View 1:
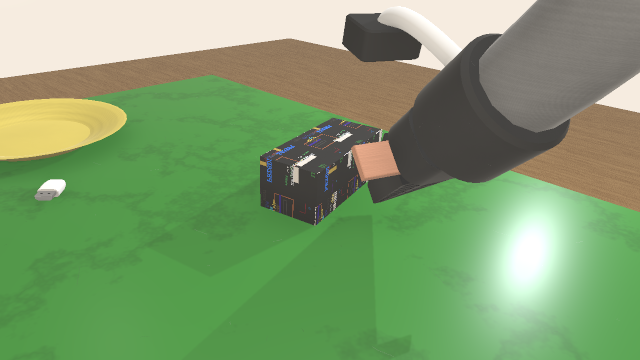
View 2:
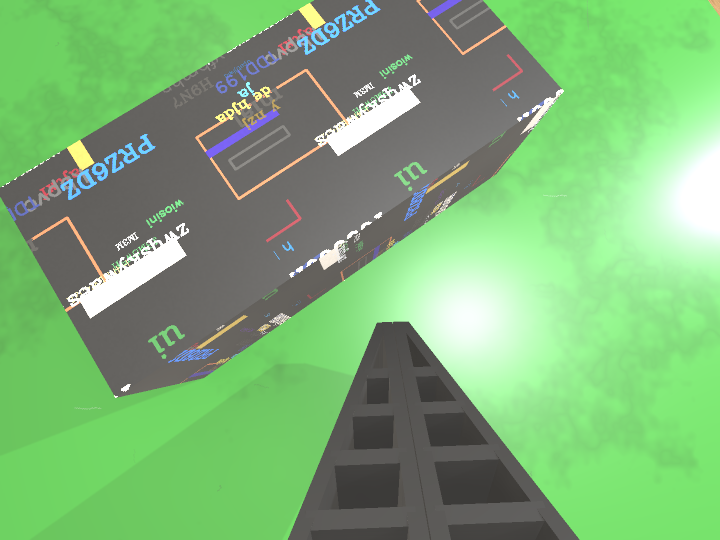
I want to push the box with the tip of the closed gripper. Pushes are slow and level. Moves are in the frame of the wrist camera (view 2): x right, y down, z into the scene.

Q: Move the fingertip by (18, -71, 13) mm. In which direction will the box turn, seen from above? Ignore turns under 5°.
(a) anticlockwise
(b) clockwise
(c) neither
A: a

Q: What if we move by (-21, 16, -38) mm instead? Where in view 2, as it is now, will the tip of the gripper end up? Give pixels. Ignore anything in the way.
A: (305, 458)

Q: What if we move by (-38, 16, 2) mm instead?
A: (267, 393)

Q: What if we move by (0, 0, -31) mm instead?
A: (403, 370)
